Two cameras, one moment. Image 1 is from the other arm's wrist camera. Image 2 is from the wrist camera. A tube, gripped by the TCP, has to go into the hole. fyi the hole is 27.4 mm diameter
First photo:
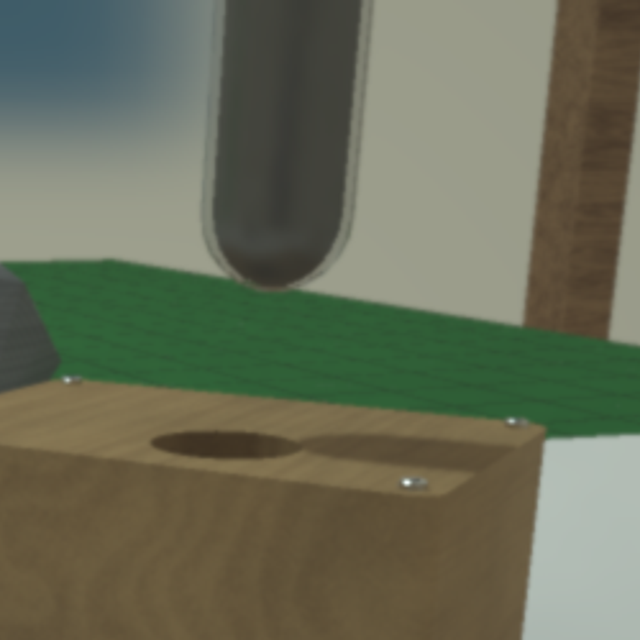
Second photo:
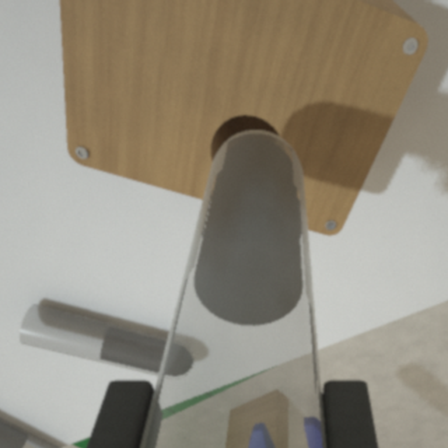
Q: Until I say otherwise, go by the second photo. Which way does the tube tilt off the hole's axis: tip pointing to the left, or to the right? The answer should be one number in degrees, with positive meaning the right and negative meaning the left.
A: -1.3

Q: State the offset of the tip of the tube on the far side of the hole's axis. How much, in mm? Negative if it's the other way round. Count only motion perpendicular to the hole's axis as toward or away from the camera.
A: -9.8
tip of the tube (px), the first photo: [271, 290]
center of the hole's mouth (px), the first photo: [225, 444]
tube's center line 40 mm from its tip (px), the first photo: [289, 53]
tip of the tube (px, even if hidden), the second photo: [258, 161]
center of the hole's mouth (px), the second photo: [247, 155]
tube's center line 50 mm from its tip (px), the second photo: [250, 258]
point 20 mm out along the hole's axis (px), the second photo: [243, 179]
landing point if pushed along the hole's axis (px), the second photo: [262, 129]
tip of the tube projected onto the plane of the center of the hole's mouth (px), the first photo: [262, 437]

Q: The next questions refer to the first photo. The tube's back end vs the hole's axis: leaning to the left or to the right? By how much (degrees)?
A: right, 1.0 degrees
